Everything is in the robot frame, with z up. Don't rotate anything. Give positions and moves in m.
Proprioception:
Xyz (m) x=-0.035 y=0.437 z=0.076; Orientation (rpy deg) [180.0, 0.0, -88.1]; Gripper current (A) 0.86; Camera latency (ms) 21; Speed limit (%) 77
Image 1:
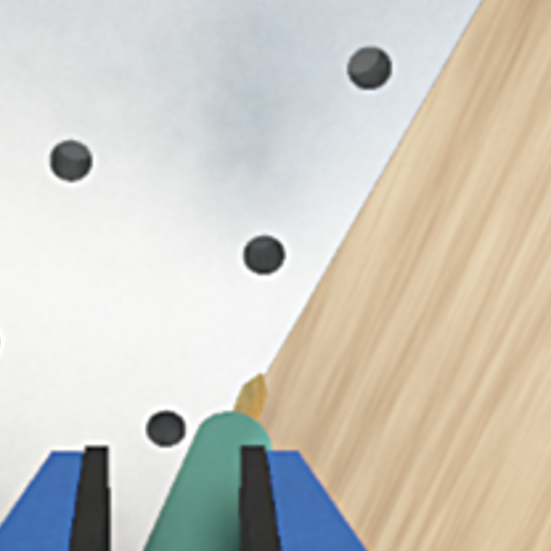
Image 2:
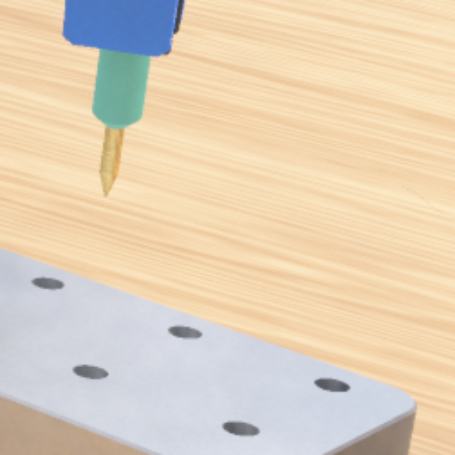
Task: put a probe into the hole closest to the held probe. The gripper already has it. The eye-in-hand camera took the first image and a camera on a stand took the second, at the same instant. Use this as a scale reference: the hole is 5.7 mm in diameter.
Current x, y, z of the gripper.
x=-0.035 y=0.437 z=0.076
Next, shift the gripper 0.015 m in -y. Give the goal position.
x=-0.035 y=0.422 z=0.076
